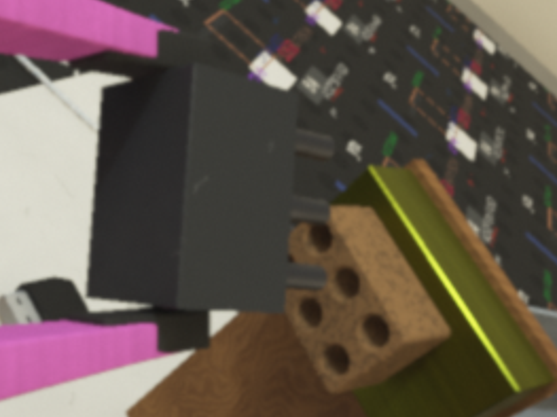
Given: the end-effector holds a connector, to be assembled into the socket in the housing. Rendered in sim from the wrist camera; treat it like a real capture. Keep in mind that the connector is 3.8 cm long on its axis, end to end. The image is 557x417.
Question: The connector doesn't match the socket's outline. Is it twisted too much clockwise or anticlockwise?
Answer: clockwise
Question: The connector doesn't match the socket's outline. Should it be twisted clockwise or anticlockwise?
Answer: anticlockwise
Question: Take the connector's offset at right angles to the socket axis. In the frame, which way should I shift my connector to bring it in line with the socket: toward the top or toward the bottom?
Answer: bottom
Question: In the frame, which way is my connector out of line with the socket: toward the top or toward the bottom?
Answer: top
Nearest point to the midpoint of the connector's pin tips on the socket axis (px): (256, 305)
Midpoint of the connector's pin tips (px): (296, 213)
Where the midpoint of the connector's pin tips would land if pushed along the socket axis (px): (365, 215)
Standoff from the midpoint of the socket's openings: 23.0 mm
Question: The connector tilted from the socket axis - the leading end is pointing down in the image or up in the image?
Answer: Down
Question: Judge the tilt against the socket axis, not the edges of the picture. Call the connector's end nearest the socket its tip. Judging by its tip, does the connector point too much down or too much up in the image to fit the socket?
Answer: down
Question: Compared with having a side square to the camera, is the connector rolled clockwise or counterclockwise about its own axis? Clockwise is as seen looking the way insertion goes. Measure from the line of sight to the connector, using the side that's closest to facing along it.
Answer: Counterclockwise
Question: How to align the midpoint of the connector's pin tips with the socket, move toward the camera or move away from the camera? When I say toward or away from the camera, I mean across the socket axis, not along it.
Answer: Away
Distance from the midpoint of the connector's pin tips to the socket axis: 20.7 mm
